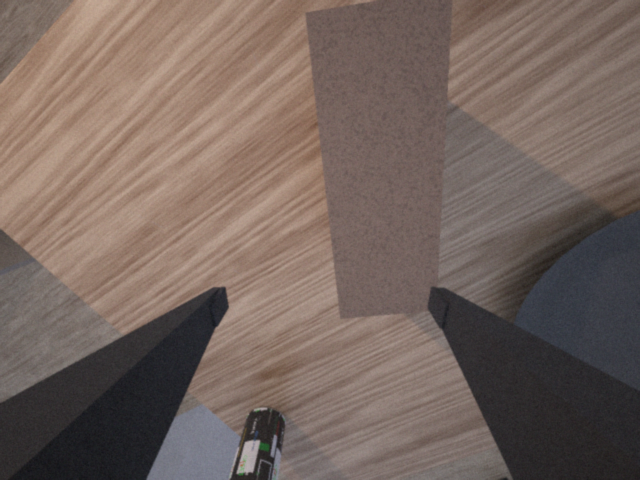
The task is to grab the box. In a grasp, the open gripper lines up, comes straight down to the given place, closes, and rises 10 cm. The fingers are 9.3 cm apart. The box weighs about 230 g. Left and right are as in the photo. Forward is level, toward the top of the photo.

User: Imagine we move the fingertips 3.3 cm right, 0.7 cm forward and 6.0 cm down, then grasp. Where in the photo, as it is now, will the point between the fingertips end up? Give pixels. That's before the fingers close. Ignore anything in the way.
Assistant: (376, 237)

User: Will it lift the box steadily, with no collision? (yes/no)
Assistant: yes
